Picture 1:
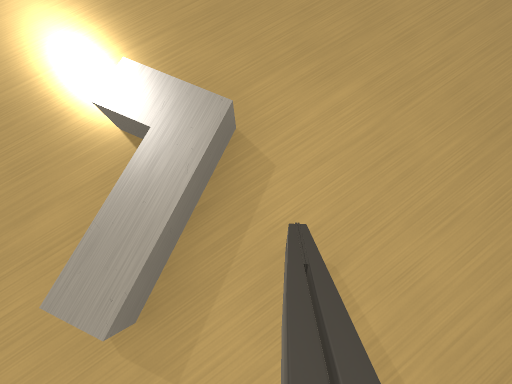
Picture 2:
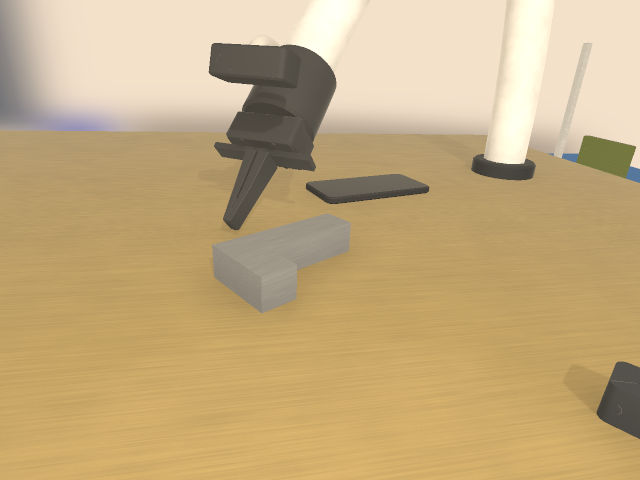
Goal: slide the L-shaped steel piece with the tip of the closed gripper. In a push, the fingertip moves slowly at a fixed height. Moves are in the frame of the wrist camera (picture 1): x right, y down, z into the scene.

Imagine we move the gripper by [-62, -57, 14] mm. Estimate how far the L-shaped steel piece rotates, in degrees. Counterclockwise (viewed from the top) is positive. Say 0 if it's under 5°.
19

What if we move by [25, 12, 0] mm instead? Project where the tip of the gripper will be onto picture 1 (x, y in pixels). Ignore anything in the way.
[347, 262]

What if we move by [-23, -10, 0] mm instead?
[245, 215]

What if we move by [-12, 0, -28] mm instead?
[272, 250]
